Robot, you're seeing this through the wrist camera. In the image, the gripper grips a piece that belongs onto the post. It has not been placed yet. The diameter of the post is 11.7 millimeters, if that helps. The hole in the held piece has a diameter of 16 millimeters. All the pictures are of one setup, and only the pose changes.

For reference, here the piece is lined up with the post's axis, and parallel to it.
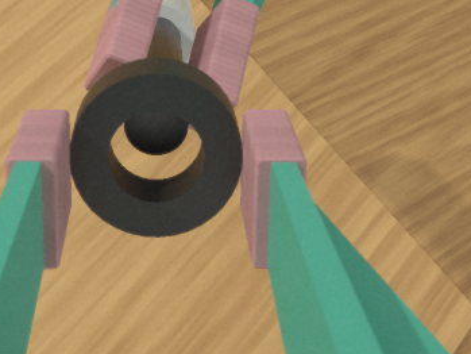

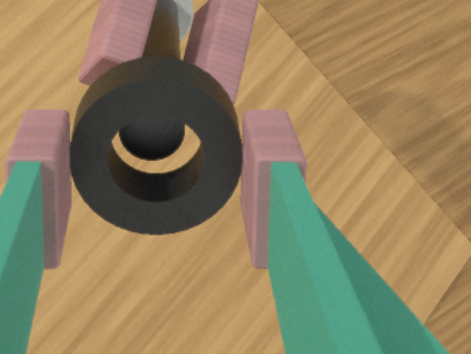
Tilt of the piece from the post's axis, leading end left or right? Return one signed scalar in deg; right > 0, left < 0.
0
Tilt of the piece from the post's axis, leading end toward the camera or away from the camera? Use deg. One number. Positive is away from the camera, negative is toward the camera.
0
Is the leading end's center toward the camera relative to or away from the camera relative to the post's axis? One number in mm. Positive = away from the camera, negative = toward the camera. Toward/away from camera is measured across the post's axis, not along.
-0.6
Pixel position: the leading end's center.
[156, 132]

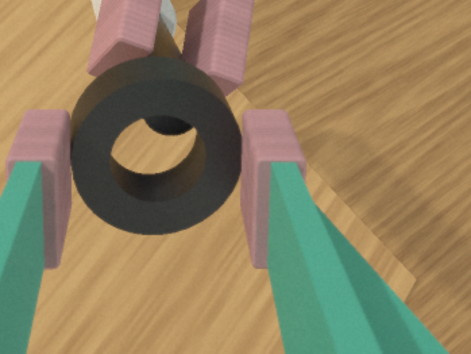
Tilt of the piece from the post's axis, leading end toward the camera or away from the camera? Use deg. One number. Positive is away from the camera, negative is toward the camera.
-5
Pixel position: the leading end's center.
[151, 132]
